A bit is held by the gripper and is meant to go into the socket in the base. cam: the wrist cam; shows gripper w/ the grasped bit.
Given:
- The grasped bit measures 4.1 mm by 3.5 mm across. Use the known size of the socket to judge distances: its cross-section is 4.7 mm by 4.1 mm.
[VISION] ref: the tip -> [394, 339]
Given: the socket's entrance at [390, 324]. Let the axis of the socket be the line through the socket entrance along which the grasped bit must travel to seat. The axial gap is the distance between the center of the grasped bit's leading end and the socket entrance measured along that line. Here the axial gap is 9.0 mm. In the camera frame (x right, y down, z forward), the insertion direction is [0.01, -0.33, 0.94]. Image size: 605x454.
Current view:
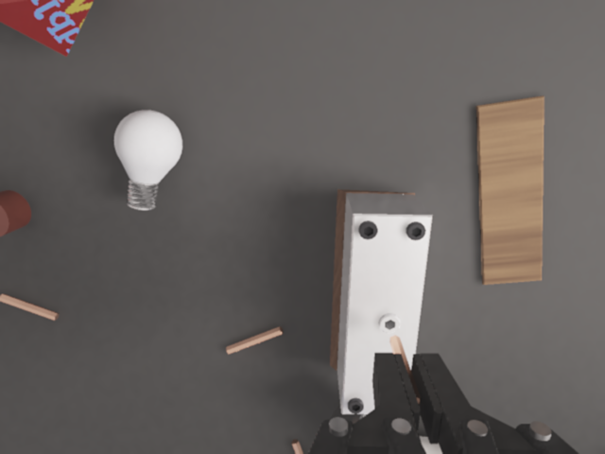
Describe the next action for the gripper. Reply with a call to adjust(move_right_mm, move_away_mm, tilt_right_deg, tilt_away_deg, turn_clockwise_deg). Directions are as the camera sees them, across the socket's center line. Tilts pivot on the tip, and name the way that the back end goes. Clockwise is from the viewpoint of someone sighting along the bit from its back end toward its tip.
adjust(0.1, -0.3, 0, 0, 0)
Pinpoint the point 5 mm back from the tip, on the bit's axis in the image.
[397, 347]
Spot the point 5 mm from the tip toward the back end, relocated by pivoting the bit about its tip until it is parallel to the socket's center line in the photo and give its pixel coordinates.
[397, 347]
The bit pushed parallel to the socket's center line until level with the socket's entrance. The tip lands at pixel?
[390, 325]
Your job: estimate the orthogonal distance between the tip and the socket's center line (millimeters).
0.3 mm
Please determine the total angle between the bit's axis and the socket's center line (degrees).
0.4°
